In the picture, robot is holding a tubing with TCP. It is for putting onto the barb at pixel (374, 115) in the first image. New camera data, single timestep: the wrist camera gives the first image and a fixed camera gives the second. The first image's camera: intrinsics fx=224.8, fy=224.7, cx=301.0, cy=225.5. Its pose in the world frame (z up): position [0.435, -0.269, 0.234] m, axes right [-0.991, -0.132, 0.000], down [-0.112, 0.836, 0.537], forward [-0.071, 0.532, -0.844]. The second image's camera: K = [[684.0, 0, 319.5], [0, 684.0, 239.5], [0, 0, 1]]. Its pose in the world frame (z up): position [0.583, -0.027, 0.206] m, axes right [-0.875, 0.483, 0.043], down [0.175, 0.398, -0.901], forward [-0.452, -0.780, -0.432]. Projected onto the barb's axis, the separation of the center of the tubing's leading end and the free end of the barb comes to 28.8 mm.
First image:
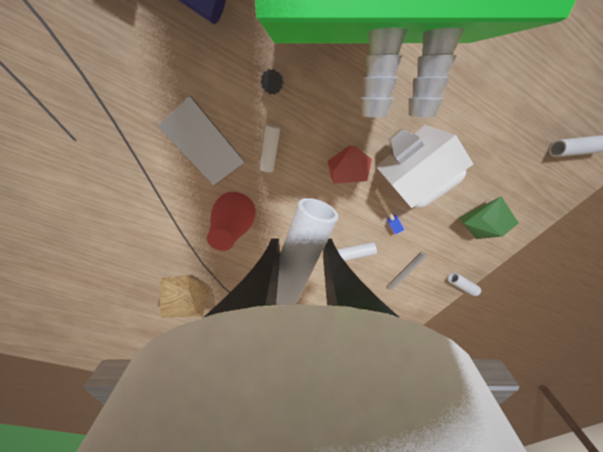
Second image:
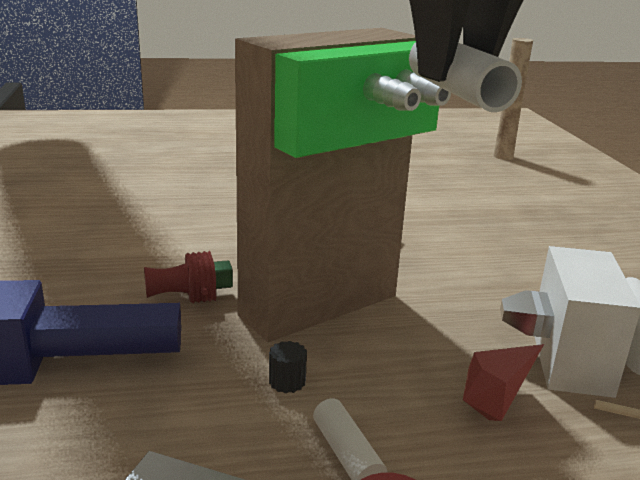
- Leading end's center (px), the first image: (318, 209)
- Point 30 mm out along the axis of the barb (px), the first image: (363, 186)
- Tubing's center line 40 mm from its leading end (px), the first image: (288, 281)
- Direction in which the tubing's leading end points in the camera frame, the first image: [0.31, -0.80, -0.51]
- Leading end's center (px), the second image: (428, 56)
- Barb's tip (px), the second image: (412, 99)
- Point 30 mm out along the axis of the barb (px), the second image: (464, 116)
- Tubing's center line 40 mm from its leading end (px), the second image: (485, 81)
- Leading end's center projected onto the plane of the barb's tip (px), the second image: (377, 43)
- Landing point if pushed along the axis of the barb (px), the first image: (322, 125)
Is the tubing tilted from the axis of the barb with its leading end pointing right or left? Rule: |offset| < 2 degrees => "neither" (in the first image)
Right
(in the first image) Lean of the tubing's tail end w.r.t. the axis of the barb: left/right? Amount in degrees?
Left, 17.7 degrees
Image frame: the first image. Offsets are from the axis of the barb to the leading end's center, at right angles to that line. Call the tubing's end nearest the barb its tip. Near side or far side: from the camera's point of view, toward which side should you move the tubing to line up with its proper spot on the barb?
Far side
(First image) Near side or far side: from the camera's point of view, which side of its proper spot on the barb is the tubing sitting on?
Near side
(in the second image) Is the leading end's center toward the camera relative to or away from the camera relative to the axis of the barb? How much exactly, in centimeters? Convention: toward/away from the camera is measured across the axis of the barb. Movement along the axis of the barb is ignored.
Toward, 2.90 cm
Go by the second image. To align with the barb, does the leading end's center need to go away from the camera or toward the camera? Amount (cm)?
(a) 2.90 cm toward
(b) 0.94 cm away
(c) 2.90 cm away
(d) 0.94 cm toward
c
